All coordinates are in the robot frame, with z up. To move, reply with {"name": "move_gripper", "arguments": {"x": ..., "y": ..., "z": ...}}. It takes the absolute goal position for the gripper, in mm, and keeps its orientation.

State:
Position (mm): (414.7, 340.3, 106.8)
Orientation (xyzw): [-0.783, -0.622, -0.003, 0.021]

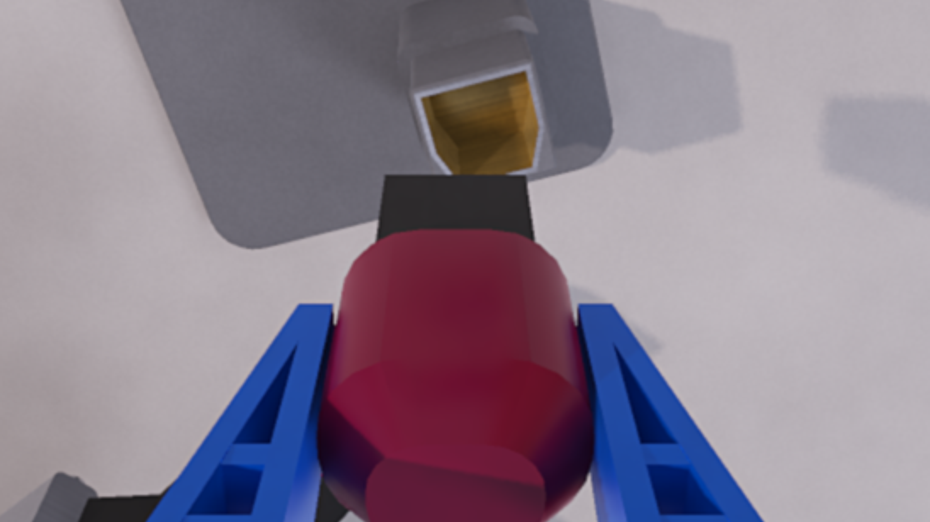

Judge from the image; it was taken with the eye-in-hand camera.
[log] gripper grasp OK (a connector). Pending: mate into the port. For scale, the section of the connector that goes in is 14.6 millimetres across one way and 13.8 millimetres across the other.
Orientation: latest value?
[-0.783, -0.622, -0.003, 0.021]
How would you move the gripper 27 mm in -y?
{"name": "move_gripper", "arguments": {"x": 414.7, "y": 313.3, "z": 106.8}}
